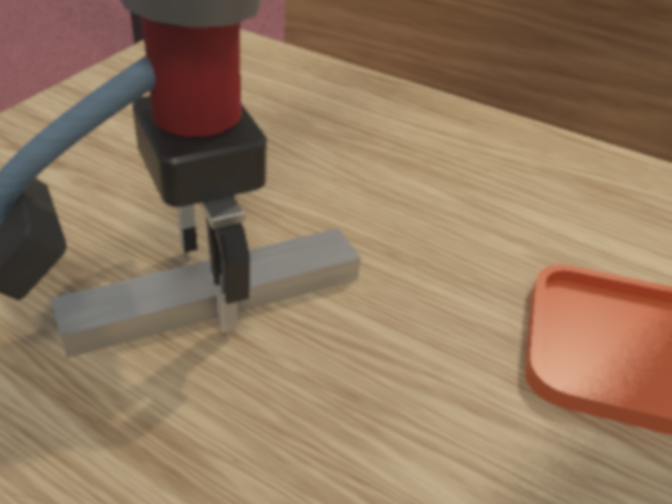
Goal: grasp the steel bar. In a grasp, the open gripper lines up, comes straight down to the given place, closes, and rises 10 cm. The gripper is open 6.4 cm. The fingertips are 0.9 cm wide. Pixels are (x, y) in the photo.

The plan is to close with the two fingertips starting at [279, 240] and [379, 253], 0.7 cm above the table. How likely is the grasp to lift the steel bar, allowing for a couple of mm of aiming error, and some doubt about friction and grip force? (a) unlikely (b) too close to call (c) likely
a
